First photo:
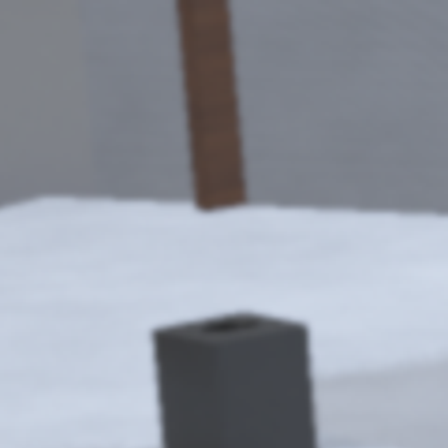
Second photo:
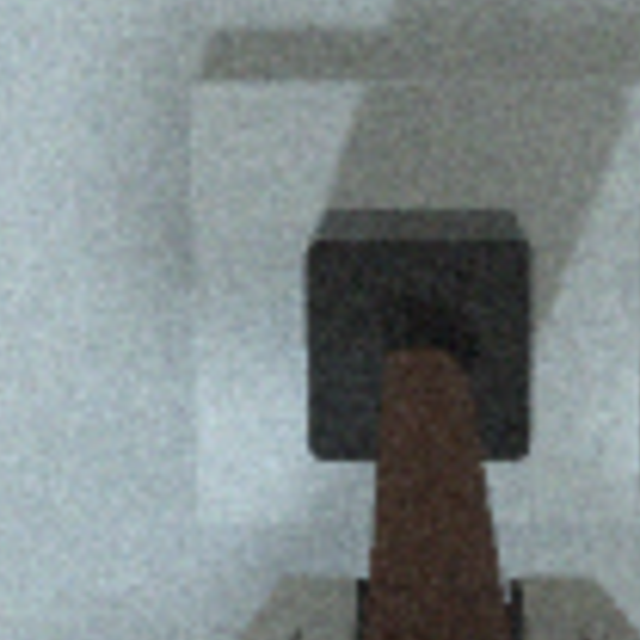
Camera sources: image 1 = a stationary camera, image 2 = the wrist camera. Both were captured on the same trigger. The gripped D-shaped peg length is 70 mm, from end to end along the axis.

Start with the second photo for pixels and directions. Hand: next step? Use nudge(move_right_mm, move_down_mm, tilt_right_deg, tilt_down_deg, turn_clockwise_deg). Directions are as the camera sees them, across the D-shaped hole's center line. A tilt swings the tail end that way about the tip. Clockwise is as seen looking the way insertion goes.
nudge(0.3, -0.2, 0, 0, 0)
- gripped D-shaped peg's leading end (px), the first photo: (221, 208)
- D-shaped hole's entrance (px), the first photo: (229, 326)
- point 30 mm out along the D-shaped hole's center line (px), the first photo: (214, 149)
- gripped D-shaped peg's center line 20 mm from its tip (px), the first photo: (210, 88)
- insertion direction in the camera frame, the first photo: [0.03, 0.96, 0.28]
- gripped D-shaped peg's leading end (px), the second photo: (416, 401)
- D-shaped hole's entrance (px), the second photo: (419, 351)
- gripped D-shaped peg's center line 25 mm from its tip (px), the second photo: (418, 478)
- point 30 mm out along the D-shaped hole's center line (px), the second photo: (420, 427)
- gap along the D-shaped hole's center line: 20 mm
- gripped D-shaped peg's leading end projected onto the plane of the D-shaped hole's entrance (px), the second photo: (416, 353)
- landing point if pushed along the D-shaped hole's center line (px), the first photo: (231, 326)
